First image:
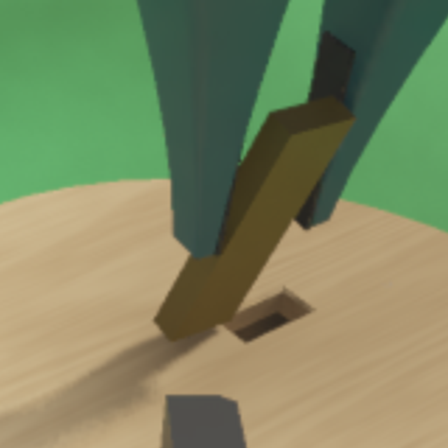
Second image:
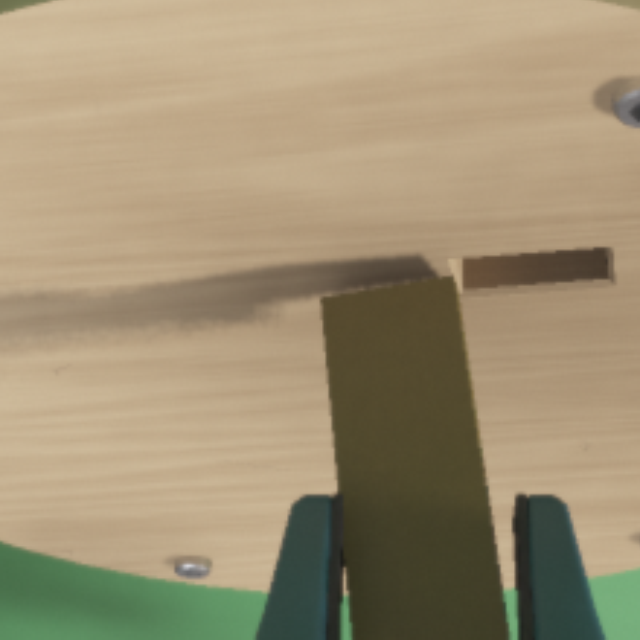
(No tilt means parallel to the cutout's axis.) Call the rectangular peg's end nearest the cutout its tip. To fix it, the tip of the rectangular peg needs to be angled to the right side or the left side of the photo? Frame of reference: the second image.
It needs to be angled to the right side.
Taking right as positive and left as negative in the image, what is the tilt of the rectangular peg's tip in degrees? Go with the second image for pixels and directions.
-7°
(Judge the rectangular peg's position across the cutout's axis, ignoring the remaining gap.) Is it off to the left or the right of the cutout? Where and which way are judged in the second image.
left
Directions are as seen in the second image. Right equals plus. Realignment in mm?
11.6 mm
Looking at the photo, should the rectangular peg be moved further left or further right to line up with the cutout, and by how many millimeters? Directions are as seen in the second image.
Further right, 11.6 mm
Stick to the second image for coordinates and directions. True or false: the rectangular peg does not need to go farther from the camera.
False
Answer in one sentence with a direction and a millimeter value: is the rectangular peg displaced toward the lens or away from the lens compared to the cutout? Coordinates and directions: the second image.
It is displaced 1.0 mm toward the lens.
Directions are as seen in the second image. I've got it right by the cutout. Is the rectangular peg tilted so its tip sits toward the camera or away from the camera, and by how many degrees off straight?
Tip toward the camera, 13°
